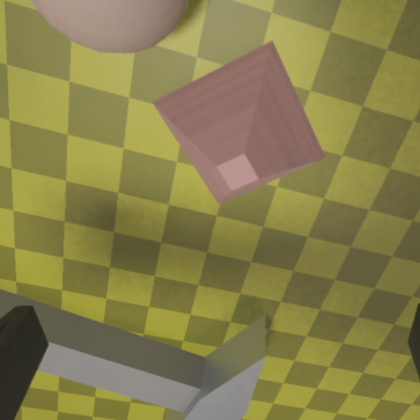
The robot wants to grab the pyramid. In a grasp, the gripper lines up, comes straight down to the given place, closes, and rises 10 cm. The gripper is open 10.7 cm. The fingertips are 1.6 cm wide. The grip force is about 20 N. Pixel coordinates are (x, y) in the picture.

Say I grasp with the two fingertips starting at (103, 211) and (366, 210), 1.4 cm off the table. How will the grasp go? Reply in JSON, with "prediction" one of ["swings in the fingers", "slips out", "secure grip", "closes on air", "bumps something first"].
{"prediction": "slips out"}
